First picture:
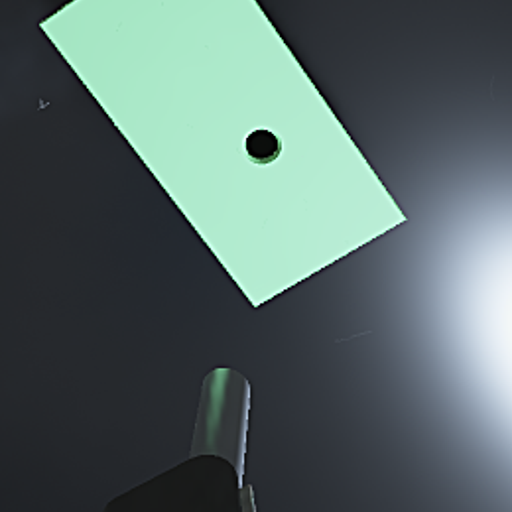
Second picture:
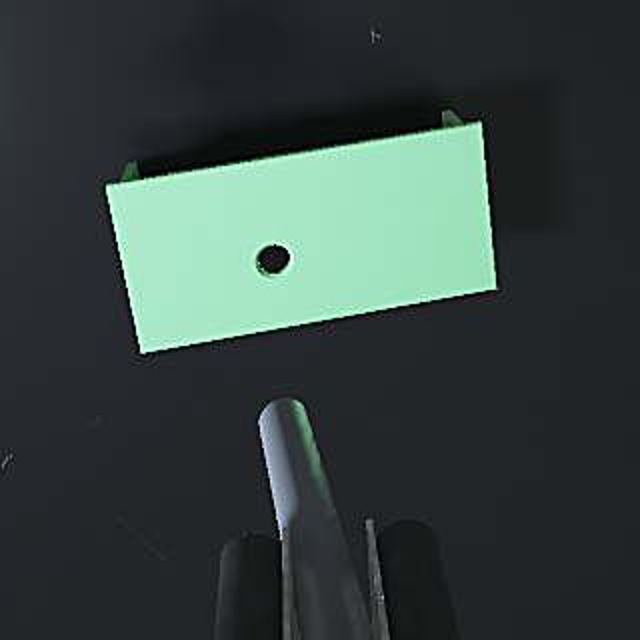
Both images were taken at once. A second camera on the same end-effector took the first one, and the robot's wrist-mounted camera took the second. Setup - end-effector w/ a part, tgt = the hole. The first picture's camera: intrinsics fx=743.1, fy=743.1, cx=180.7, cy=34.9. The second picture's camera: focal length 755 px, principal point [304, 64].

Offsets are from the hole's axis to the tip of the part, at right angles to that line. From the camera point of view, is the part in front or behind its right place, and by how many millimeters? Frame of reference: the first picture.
Behind, 8.8 mm
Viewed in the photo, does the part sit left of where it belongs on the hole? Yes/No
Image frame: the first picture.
Yes
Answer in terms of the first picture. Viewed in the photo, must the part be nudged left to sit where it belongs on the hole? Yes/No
No
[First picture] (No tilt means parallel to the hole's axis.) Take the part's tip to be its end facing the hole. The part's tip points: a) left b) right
b
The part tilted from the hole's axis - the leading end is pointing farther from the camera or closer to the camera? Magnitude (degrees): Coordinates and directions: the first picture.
Farther, 3 degrees
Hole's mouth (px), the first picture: [261, 146]
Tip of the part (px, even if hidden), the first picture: [226, 386]
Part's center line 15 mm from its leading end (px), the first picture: [218, 448]
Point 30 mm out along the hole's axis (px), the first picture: [268, 192]
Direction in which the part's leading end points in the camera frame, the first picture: [0.15, -0.22, 0.96]
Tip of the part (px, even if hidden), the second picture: [282, 418]
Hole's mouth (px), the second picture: [274, 261]
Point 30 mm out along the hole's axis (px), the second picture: [281, 315]
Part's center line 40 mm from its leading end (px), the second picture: [329, 606]
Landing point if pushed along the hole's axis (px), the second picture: [261, 215]
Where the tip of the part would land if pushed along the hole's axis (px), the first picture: [222, 176]
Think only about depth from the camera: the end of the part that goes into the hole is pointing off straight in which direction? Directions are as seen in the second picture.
Away from the camera
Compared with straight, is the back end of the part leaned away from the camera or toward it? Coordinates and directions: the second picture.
Toward the camera
